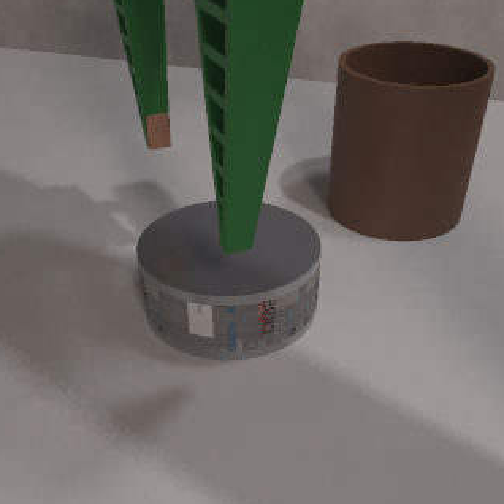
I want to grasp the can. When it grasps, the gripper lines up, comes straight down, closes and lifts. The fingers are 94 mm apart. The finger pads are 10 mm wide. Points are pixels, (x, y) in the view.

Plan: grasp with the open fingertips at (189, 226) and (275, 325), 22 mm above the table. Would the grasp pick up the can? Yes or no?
Yes
